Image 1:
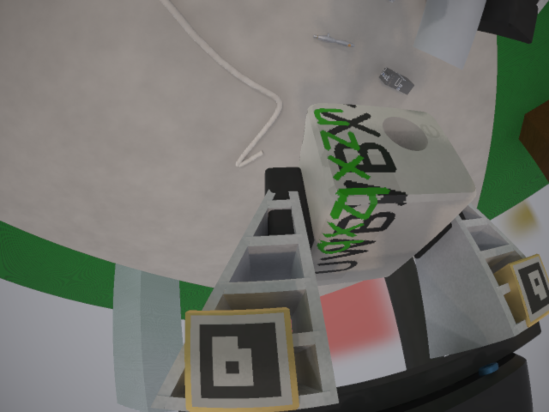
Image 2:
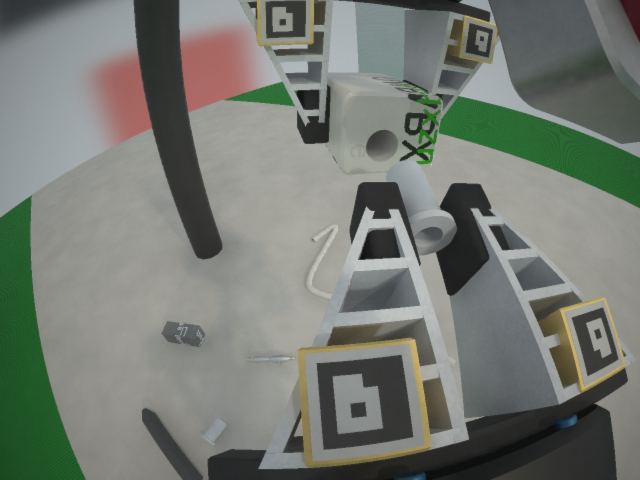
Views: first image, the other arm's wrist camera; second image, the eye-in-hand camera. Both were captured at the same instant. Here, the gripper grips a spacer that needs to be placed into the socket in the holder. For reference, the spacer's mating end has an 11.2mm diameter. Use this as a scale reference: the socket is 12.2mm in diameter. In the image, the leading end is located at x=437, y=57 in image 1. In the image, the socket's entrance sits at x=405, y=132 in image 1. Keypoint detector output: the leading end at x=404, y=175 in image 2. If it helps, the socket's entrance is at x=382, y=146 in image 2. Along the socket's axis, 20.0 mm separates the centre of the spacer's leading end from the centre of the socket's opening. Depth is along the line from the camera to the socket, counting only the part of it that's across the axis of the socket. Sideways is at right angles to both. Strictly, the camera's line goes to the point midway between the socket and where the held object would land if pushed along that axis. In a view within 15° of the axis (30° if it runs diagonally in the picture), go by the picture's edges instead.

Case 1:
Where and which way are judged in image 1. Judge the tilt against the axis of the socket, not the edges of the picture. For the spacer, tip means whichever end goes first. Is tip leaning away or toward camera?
toward

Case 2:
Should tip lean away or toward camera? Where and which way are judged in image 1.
away

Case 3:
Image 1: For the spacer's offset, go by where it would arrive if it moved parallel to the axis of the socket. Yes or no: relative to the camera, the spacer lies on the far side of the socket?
Yes

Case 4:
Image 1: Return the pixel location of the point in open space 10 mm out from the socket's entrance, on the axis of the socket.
x=421, y=99

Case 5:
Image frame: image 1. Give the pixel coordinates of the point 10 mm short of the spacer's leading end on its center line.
x=452, y=14

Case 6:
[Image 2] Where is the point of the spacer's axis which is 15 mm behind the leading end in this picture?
x=418, y=211

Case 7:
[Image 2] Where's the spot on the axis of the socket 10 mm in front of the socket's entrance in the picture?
x=394, y=157

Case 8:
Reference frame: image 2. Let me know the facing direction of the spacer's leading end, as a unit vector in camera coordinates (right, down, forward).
[-0.07, -0.77, 0.63]

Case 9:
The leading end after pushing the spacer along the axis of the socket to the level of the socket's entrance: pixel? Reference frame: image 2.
x=379, y=150

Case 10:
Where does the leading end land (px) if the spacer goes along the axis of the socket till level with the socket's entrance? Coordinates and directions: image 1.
x=406, y=128
